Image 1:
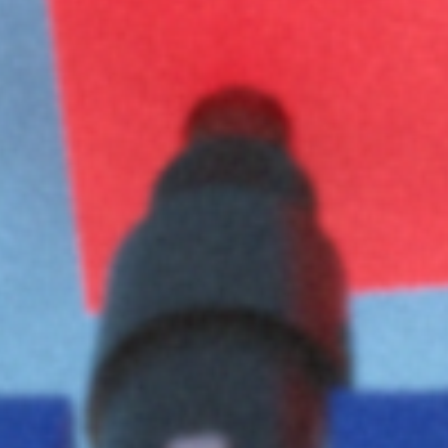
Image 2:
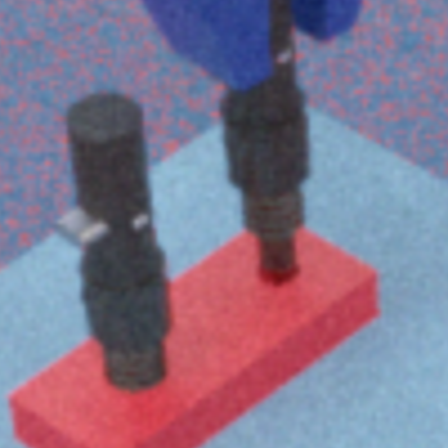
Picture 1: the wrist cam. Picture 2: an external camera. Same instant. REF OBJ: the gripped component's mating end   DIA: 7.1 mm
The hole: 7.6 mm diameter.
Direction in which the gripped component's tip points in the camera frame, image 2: [0.04, 0.68, 0.73]
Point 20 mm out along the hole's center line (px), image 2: (271, 181)
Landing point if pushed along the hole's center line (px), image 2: (278, 271)
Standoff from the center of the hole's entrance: 2.6 mm
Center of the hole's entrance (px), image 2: (278, 270)
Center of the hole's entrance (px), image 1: (238, 139)
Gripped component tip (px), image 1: (237, 152)
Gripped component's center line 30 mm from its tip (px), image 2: (264, 118)
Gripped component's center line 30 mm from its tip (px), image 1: (220, 392)
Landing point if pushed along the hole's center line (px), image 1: (238, 137)
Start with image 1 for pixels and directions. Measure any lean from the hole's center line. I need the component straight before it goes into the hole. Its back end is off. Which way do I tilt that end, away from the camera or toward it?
Toward the camera.
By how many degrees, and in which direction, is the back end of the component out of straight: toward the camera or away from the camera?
3°, away from the camera
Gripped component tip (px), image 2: (277, 260)
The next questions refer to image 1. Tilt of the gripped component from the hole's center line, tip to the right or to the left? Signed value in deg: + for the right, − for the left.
+1
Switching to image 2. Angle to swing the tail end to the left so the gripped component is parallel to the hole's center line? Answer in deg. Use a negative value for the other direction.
-1
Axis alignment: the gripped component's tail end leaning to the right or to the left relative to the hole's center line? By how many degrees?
Left, 1 degree
